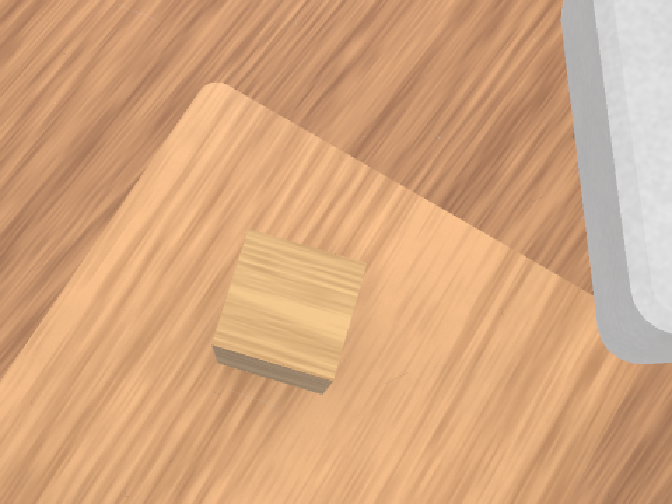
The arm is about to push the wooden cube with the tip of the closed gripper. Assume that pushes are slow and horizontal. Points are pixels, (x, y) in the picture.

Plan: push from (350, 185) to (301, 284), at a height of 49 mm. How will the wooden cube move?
It slides along with almost no turn.
